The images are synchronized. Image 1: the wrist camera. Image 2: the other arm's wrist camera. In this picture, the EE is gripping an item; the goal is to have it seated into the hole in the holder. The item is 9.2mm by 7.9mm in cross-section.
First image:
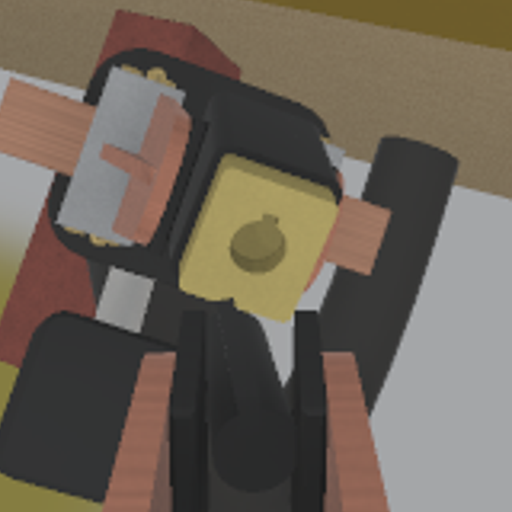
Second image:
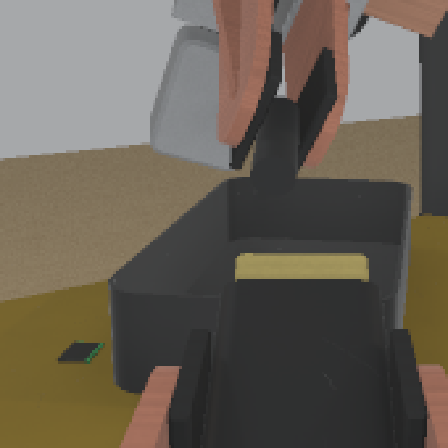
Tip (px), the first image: (231, 342)
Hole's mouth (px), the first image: (258, 247)
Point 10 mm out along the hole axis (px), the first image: (262, 279)
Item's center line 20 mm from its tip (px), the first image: (250, 425)
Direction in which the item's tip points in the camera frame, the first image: [-0.15, -0.17, 0.97]
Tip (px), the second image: (273, 177)
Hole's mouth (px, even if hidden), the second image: (301, 306)
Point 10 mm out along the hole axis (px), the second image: (302, 256)
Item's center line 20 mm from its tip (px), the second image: (278, 124)
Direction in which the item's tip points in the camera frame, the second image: [0.03, 0.48, -0.88]
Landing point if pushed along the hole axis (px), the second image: (265, 305)
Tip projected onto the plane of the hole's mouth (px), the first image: (224, 236)
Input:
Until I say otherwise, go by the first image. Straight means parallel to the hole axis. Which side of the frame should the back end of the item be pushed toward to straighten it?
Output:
Left
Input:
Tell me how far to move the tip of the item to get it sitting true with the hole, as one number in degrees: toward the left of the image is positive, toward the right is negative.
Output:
-3.9°
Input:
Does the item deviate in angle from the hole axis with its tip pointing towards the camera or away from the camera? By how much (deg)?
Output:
Away, 7.1°
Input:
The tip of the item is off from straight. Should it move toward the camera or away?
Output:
toward
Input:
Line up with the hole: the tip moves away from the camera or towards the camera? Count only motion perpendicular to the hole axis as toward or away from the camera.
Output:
Away
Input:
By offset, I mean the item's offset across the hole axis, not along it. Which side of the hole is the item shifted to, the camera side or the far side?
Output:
The camera side, 2 mm.
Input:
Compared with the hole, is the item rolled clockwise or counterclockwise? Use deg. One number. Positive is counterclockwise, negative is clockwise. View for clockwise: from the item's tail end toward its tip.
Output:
29.5
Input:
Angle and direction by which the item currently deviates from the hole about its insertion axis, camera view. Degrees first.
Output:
29.5° counterclockwise
